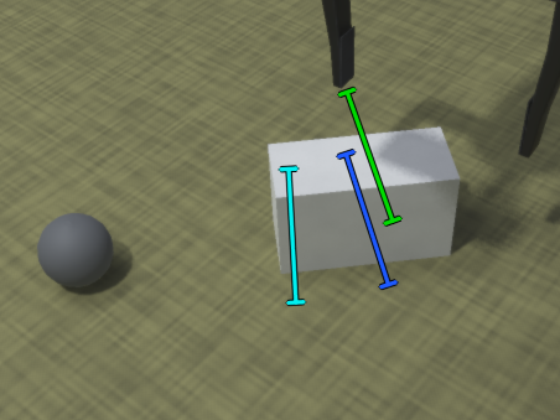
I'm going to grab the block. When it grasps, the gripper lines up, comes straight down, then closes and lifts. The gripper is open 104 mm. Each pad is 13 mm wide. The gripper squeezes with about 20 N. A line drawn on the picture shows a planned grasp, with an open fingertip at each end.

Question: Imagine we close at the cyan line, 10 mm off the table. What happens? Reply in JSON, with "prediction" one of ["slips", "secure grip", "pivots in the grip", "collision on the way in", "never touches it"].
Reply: {"prediction": "secure grip"}
